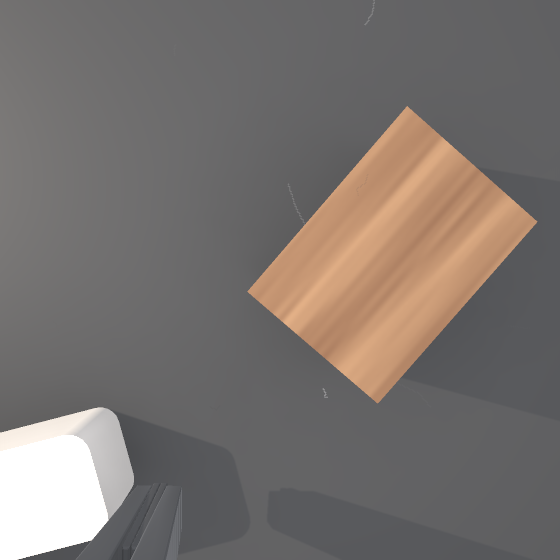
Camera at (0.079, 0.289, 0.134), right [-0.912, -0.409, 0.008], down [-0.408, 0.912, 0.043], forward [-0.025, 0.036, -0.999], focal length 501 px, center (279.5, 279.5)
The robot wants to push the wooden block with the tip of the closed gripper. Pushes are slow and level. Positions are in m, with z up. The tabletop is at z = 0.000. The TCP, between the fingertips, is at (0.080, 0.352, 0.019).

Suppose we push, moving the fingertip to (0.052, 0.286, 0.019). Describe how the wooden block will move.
It slides, and turns counterclockwise by about 30° (seen from above).

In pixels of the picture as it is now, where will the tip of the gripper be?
(387, 295)
